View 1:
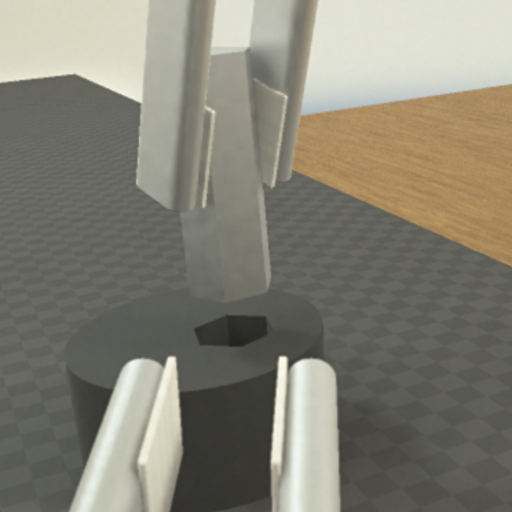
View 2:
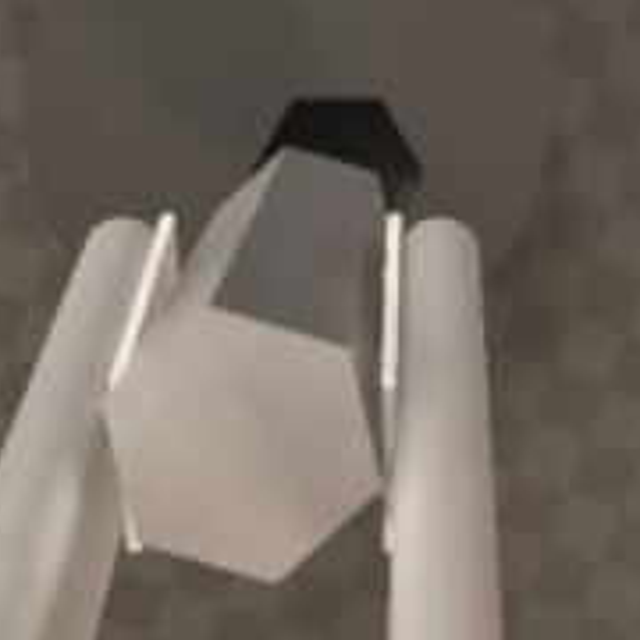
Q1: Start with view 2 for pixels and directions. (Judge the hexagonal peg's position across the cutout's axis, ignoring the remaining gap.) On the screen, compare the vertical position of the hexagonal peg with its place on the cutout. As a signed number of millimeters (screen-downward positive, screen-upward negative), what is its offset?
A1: +5 mm
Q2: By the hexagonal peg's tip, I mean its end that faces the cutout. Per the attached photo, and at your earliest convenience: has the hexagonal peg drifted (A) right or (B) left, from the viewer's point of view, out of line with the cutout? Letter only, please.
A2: B
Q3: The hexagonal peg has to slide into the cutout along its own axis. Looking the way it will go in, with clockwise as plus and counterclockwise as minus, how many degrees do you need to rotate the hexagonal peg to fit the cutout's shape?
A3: -17°
